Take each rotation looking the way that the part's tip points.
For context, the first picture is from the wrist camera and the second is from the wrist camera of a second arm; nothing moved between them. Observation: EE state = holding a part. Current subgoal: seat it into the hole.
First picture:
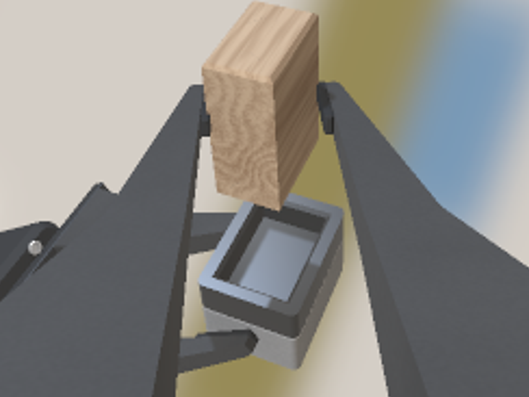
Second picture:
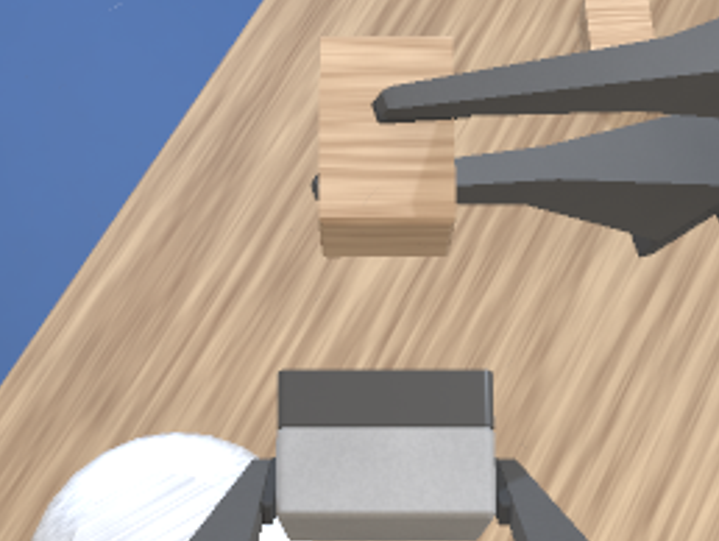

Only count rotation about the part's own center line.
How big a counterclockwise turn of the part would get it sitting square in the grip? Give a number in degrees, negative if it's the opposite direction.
25.2
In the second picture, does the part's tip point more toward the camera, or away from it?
Toward
